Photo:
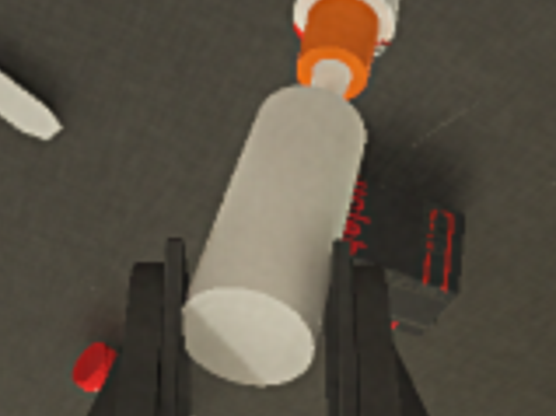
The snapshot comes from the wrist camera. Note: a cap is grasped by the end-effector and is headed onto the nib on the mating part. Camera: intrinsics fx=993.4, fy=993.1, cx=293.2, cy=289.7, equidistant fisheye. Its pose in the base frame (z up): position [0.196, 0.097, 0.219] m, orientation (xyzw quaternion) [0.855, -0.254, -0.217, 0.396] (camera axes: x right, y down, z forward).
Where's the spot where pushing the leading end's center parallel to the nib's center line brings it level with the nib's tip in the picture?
[321, 84]
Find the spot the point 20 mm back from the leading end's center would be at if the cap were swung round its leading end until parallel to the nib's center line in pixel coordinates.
[289, 223]
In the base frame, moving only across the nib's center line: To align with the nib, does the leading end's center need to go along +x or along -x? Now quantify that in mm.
3.5 mm -x
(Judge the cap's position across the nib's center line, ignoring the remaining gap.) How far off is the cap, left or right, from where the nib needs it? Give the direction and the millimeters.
1.3 mm left
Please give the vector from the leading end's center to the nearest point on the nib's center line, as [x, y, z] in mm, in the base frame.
[-3.5, -5.2, 0.0]
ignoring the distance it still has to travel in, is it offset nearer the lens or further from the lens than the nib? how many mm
nearer the lens, 6.1 mm
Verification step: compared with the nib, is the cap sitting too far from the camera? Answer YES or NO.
NO
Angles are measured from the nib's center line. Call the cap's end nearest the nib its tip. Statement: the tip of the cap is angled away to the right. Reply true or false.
true
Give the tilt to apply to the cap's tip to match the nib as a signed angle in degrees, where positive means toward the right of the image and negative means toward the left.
-2.6°
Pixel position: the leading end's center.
[310, 131]
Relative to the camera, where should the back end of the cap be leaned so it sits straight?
Away from the camera
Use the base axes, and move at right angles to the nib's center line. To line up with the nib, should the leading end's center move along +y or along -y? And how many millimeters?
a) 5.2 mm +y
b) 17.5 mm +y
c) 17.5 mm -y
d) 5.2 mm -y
d
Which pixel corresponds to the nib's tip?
[323, 111]
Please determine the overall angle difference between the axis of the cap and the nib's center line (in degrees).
8.9
